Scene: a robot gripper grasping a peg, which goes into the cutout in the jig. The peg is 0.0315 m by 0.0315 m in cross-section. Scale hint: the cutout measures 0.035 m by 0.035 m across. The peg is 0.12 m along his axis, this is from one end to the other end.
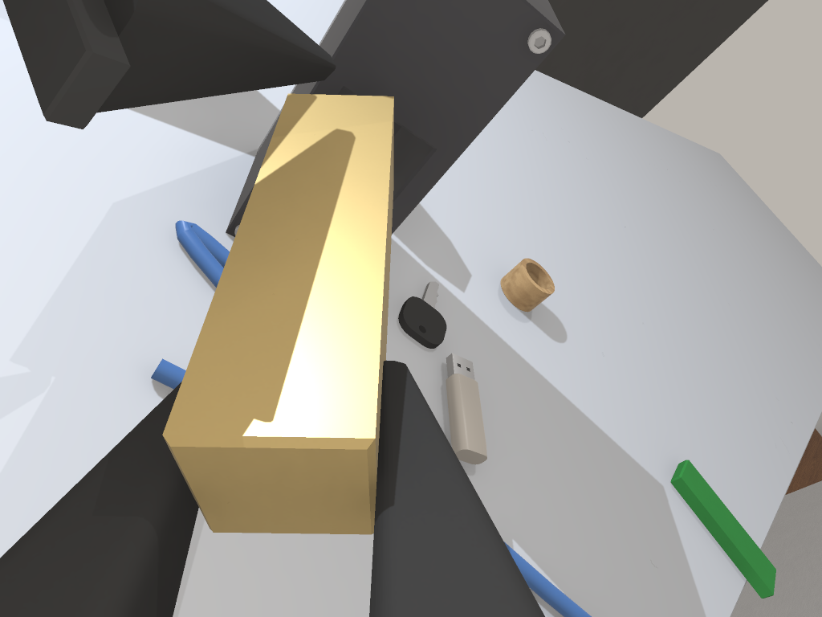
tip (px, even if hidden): (344, 141)
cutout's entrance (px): (362, 159)
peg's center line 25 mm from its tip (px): (336, 184)
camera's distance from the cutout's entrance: 20.2 cm
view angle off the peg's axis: 28.7°
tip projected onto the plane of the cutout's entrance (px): (346, 128)
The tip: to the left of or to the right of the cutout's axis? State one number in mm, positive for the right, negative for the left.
-6.6
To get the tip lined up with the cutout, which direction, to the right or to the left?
right
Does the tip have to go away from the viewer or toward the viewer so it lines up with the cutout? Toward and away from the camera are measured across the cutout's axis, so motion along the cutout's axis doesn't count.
away
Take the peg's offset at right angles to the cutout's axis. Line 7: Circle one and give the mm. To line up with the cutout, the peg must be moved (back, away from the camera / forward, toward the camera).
Back, away from the camera, 10.4 mm
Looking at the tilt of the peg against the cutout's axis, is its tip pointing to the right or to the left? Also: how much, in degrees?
0.3° left
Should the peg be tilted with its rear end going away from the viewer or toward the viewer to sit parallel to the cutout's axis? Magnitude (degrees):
0.6° away
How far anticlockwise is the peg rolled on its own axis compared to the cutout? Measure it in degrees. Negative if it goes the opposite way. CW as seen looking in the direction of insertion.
34.2
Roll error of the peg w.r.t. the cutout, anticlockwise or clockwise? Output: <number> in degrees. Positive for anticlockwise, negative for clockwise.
34.2
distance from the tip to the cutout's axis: 12.3 mm
